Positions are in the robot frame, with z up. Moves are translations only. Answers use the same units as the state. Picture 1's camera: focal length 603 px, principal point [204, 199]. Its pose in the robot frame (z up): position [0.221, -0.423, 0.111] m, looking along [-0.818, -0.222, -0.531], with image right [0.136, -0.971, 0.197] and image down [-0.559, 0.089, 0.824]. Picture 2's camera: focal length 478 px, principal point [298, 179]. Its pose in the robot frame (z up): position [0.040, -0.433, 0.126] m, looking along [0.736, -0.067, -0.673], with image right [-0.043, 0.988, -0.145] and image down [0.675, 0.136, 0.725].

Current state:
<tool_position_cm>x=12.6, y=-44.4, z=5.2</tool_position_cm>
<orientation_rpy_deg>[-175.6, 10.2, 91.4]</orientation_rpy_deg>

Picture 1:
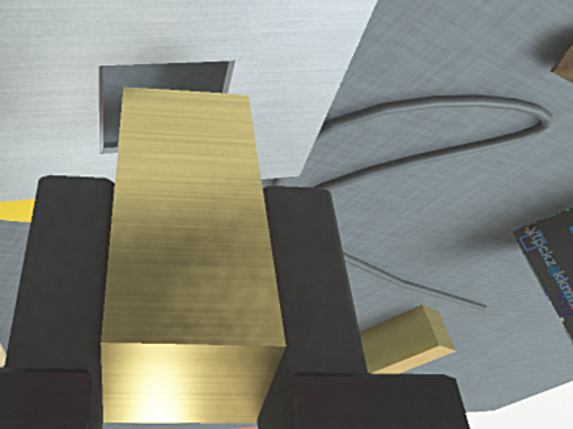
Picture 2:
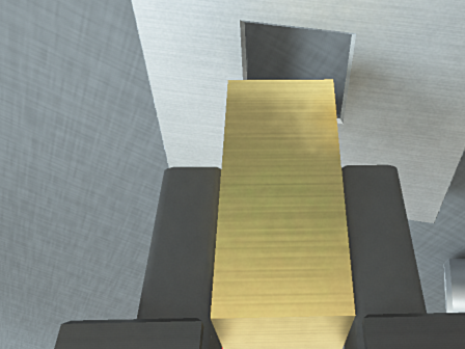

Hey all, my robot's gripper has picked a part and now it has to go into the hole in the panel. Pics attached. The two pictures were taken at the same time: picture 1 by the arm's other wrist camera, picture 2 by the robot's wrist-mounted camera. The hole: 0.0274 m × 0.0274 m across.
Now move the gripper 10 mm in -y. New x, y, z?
x=12.6, y=-45.4, z=5.2
